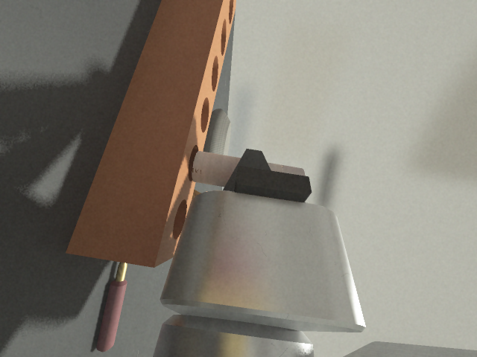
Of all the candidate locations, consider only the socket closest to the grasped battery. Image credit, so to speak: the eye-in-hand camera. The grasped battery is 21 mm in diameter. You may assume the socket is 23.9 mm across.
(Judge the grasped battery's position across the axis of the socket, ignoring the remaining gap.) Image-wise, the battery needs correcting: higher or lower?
Higher
